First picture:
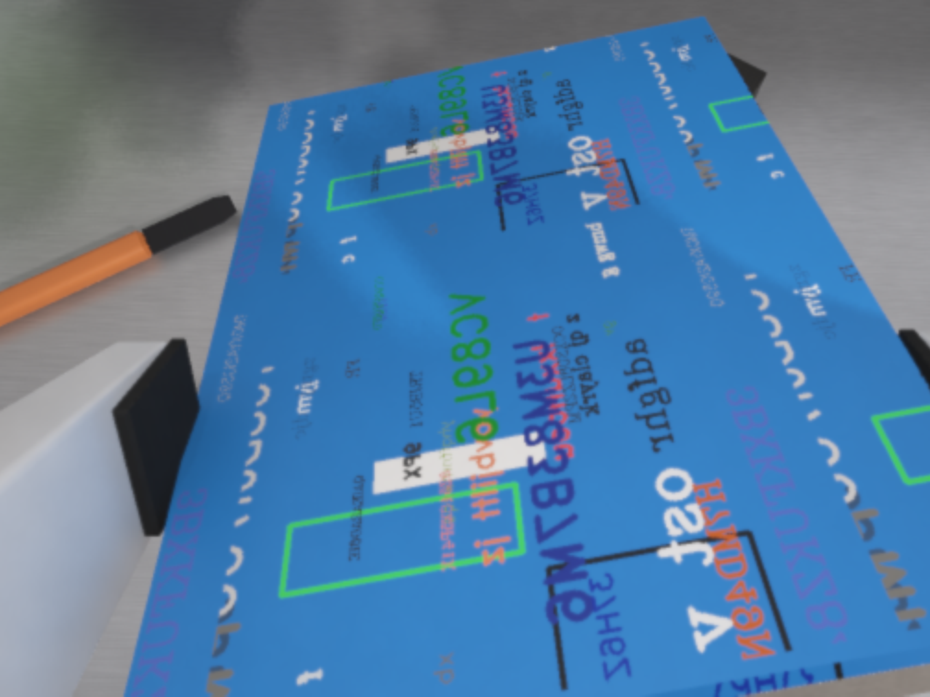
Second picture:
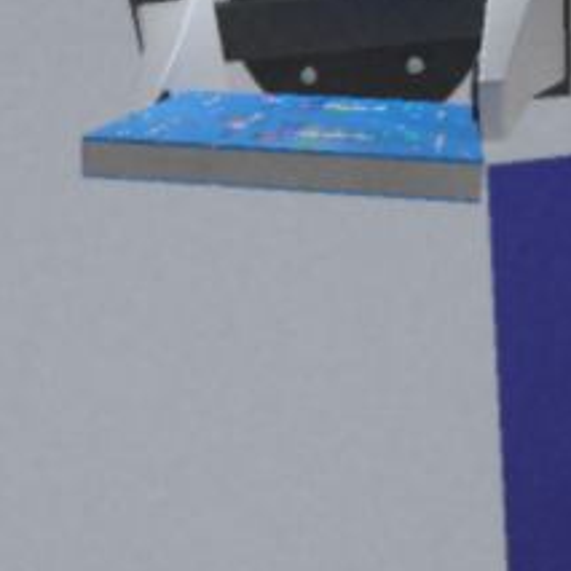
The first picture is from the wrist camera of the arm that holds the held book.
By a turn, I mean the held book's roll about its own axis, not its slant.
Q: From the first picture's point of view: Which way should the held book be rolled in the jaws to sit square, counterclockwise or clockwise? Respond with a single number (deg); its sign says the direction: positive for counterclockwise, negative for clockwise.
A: -8.3
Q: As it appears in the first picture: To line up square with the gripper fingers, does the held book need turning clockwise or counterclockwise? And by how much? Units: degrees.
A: Clockwise, 8.3 deg
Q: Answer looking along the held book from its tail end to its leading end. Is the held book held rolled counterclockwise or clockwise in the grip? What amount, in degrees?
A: Counterclockwise, 8.3 deg
